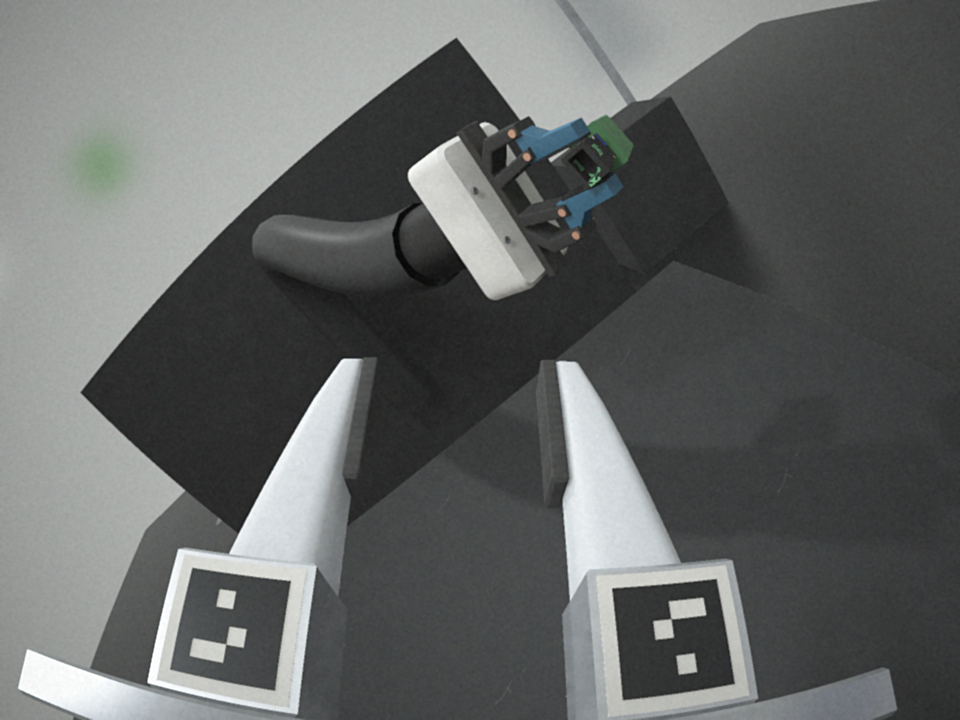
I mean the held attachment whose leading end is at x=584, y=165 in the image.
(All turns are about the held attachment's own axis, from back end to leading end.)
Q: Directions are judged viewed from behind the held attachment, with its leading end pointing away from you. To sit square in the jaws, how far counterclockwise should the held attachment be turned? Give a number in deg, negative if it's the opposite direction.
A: 11
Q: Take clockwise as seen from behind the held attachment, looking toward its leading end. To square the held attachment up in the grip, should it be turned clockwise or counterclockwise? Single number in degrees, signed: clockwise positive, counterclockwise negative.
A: -11
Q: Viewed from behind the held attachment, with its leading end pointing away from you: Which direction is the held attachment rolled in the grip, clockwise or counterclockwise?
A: Clockwise
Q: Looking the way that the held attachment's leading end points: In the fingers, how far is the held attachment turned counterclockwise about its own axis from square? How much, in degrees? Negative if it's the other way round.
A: -11
